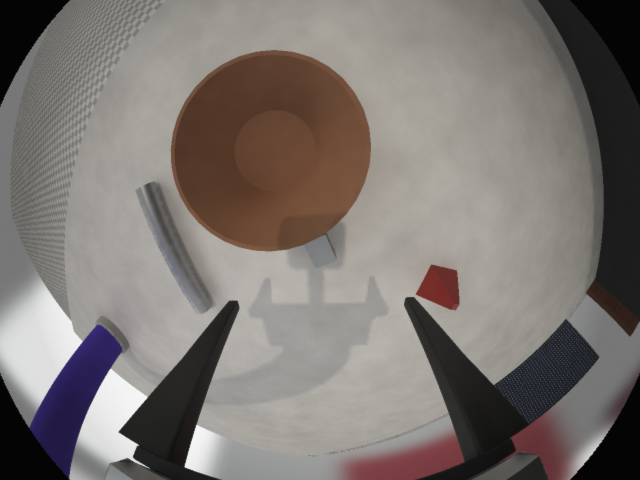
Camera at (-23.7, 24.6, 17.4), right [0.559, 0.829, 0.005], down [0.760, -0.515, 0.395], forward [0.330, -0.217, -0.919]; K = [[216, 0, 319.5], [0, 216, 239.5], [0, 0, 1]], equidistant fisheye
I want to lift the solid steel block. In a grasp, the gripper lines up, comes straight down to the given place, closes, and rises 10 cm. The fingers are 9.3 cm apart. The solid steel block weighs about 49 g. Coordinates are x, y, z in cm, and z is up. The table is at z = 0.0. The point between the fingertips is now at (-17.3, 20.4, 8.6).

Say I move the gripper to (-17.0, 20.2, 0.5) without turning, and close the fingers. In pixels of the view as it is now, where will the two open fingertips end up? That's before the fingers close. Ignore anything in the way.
(267, 249) and (372, 247)

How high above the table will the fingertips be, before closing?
0.5 cm

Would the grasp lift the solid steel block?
Yes.
